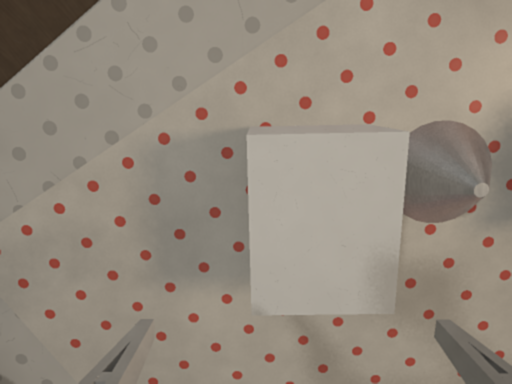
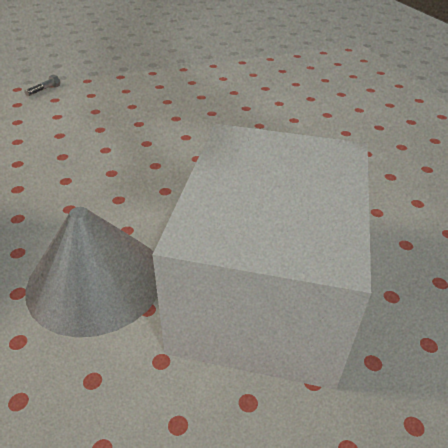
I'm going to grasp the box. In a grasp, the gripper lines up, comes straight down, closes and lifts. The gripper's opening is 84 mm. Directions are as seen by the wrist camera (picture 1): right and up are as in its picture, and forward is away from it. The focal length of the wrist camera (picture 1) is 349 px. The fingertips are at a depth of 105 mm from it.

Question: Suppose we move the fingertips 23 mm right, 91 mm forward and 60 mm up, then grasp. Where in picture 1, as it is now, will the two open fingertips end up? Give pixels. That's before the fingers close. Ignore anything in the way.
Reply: (242, 158) and (391, 157)

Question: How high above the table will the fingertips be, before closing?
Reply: 37 mm

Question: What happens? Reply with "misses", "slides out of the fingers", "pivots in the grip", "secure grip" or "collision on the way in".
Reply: secure grip

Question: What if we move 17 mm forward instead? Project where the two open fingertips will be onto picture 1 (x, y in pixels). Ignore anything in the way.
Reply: (168, 309) and (410, 309)

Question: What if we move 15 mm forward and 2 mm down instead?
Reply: (167, 317) and (412, 317)

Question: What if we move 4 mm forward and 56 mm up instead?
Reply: (158, 143) and (427, 142)

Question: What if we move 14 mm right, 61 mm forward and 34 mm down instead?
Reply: (220, 349) and (397, 350)

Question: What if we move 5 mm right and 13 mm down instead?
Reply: (172, 371) and (452, 372)

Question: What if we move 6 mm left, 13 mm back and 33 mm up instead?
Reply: (117, 220) and (437, 220)
